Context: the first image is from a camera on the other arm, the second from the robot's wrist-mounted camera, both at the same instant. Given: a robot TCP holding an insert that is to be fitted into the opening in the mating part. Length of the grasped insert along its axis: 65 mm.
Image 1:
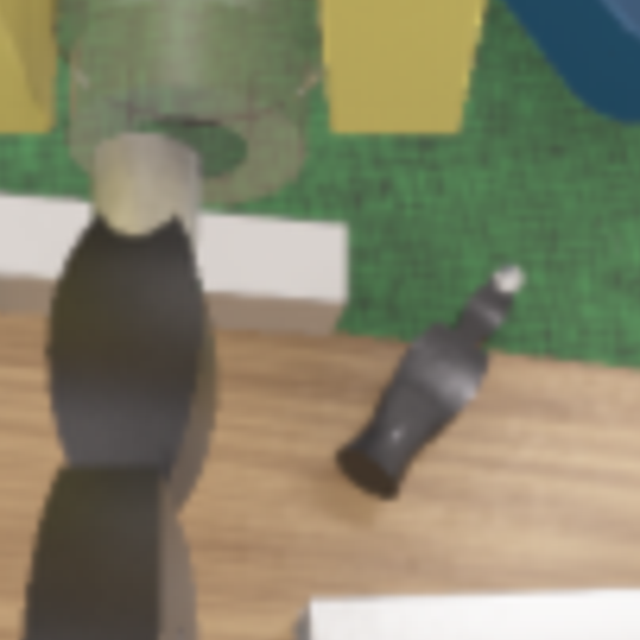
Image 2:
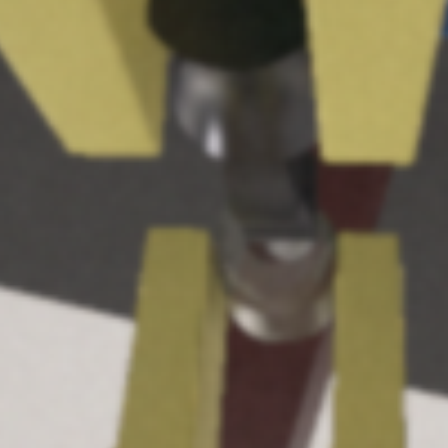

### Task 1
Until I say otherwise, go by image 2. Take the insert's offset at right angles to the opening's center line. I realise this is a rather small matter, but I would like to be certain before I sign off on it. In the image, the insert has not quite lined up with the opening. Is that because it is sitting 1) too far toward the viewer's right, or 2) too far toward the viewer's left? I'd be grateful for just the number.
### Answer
1
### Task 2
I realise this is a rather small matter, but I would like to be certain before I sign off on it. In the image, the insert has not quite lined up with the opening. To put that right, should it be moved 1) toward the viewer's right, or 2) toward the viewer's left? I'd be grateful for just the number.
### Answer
2
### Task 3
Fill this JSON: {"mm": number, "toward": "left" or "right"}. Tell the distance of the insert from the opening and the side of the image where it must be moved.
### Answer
{"mm": 2, "toward": "left"}
